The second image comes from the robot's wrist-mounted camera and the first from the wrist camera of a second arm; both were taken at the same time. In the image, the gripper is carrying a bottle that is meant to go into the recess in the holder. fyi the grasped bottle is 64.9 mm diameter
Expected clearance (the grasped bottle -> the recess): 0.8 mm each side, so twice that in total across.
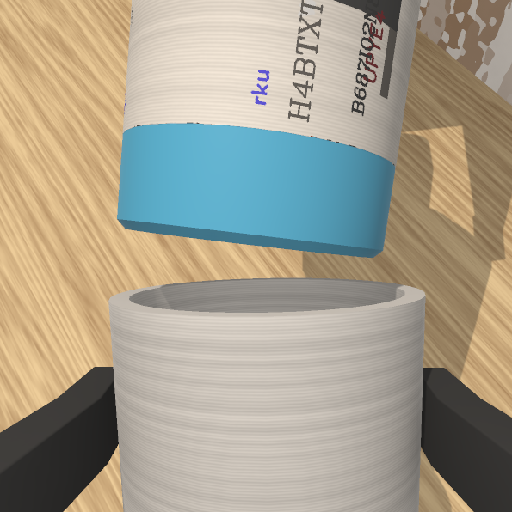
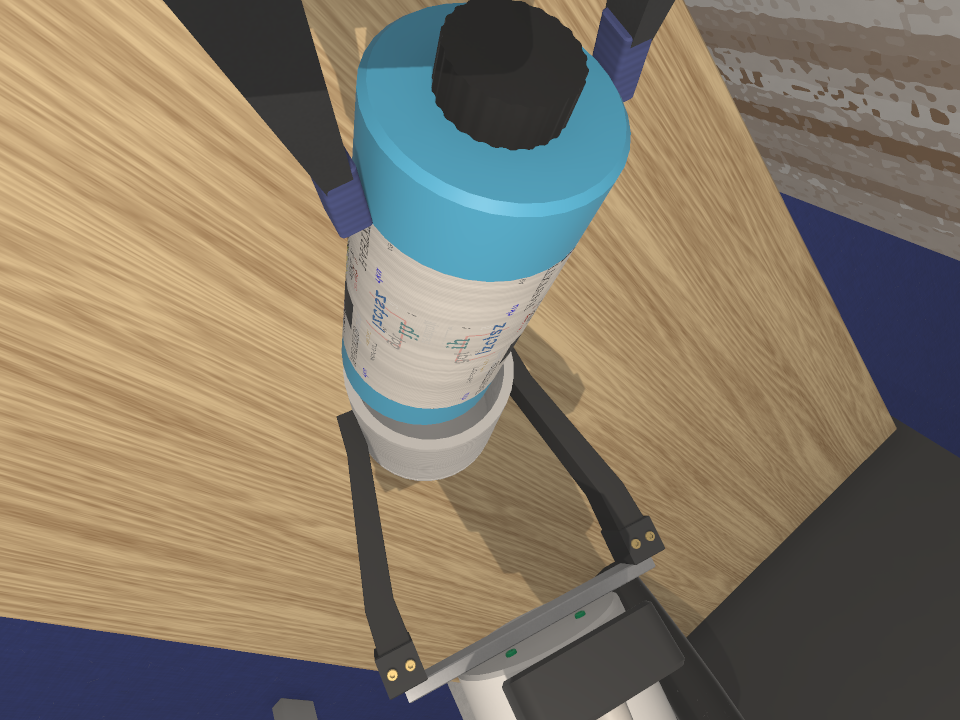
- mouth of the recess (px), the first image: x=267, y=291
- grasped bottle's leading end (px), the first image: x=250, y=243
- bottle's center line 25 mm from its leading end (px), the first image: x=262, y=140
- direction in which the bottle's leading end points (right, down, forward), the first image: [-0.12, 0.98, 0.15]
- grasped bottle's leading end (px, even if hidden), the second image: x=419, y=353
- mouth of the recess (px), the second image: x=429, y=366
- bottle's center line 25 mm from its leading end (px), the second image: x=428, y=326
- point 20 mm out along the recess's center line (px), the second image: x=431, y=349
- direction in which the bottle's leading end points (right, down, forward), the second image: [-0.22, 0.41, 0.88]
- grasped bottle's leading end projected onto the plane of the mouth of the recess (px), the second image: x=419, y=363
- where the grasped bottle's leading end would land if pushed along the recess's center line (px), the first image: x=252, y=290
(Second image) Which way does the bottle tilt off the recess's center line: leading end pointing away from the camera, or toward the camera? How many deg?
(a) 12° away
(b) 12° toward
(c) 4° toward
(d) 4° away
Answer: c
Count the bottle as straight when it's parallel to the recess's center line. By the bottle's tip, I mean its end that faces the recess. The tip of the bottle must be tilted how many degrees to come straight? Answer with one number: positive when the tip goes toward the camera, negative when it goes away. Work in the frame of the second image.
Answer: -4°
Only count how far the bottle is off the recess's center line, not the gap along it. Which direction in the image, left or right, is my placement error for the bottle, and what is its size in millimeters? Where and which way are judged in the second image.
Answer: Left, 5 mm
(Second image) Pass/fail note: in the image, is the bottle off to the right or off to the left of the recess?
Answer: Off to the left
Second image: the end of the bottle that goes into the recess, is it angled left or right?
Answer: left
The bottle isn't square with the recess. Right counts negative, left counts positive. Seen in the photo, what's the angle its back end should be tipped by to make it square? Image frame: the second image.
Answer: 7°
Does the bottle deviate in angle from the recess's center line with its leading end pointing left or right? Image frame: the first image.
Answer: left
